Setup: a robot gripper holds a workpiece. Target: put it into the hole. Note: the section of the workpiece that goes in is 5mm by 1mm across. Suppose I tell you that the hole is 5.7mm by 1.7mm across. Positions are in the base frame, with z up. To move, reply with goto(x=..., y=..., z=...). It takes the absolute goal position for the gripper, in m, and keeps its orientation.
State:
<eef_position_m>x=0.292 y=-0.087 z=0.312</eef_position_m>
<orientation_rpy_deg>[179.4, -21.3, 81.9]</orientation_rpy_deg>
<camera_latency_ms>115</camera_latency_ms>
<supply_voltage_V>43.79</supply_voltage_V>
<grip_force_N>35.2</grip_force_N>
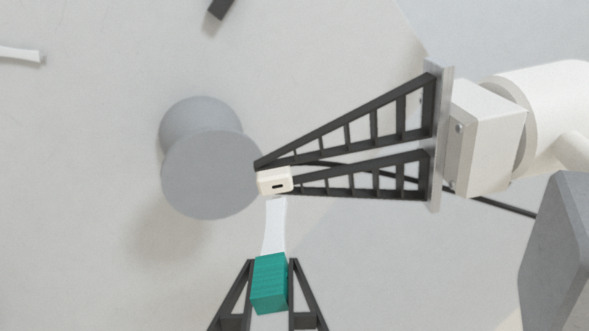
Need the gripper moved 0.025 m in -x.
goto(x=0.267, y=-0.087, z=0.312)
